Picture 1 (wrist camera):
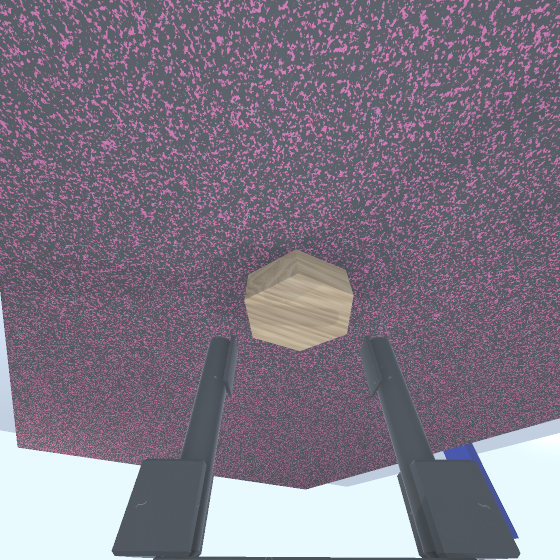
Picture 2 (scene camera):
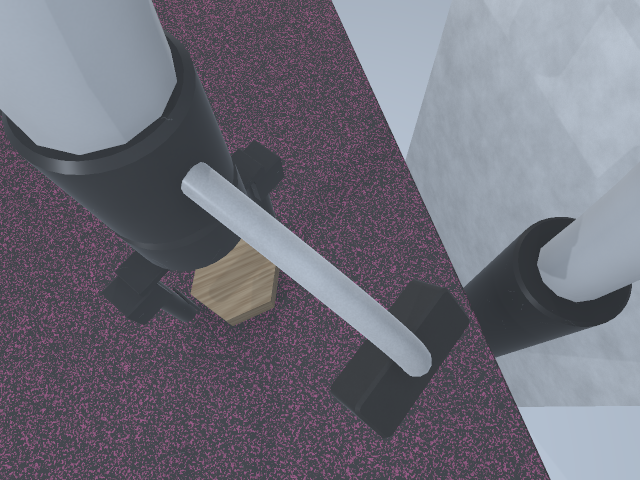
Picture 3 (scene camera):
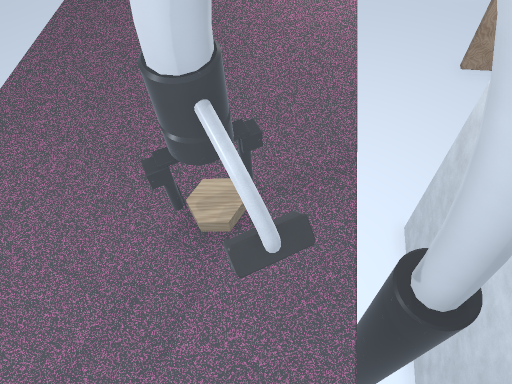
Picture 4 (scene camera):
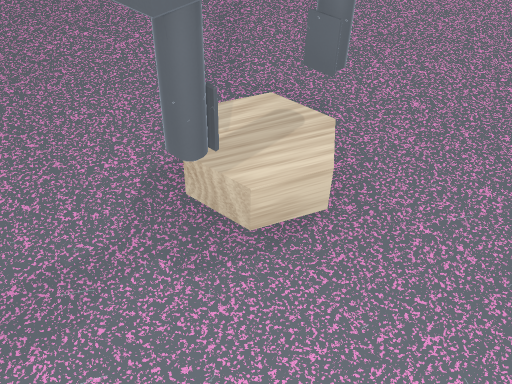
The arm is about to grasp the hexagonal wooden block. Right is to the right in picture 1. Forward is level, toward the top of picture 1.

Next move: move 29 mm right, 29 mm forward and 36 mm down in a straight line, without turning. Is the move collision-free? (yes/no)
no
